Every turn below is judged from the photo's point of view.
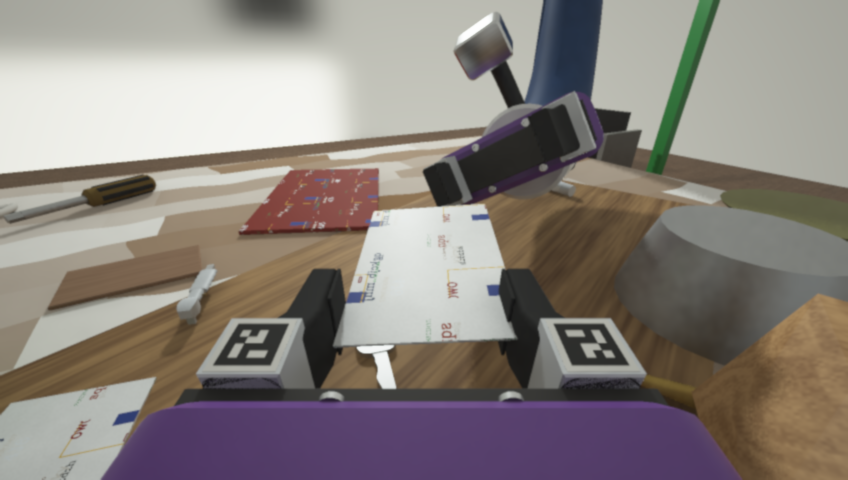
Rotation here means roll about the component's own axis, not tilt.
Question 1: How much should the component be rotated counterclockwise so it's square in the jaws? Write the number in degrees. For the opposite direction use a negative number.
-4.9
